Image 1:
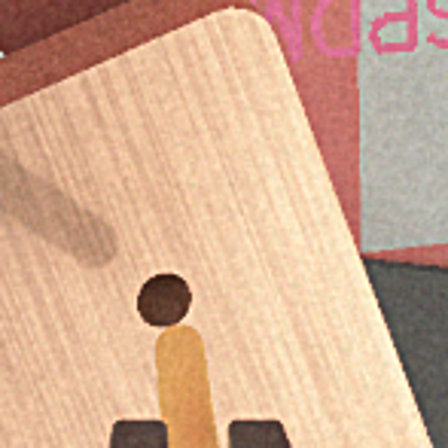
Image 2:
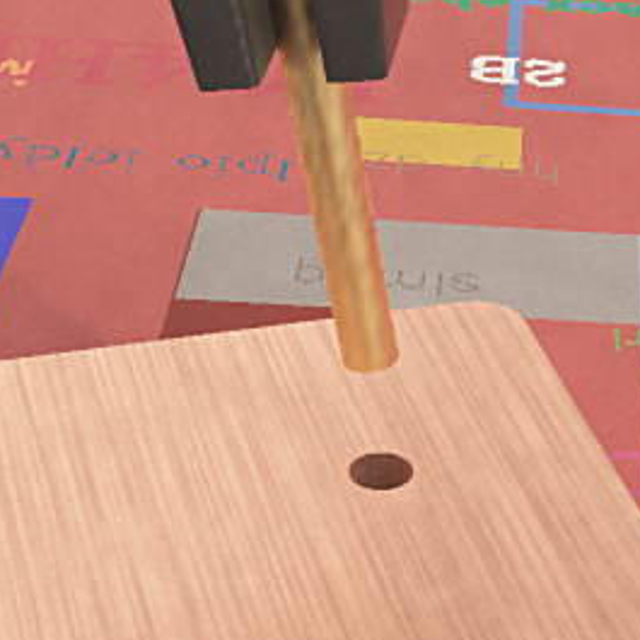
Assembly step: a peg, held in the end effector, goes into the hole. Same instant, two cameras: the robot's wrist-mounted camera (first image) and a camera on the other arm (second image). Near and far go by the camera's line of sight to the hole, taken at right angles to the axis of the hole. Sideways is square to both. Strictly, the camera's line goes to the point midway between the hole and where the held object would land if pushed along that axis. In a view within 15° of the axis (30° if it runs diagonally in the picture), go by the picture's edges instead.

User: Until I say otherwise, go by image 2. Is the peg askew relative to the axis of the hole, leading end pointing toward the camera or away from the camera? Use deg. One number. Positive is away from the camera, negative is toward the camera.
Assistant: -5
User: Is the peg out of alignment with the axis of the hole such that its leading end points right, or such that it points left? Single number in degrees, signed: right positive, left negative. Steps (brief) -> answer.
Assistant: Leading end at (371, 358)
20 mm back along its center line: (325, 127)
If it were straight, that would be at (362, 133)
The difference has a component of 36.4 px left
At about 13.08 px/mm, that's 36.4 / 13.08 = 2.8 mm
Its back end leans asin(2.8 / 20) = 8° that way, so its leading end points right
So: 8
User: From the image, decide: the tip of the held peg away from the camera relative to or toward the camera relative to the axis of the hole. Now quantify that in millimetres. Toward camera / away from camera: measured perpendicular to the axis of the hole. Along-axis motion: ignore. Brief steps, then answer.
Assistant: Image 2: leading end at (371, 358), hole at (381, 471)
Image 1: leading end at (179, 349), hole at (164, 300)
Let g be the gap along the axis, d the offset away from image 2's camera, and s the offset to the right in image 2
s ≈ -0.5 mm
In image 2 it looks 9.4 mm out along the axis: 0.81 g + 0.58 d = 9.4
In image 1 it looks 4.5 mm out along the axis: 0.49 g - 0.85 d + 0.2 s = 4.5
Solving: g = 11.0 mm, d = 0.9 mm
So: 0.9 mm away
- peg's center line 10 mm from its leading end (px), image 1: (185, 403)
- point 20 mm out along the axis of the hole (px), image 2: (373, 268)
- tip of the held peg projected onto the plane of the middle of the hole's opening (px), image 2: (375, 465)
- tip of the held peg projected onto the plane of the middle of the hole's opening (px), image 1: (158, 292)
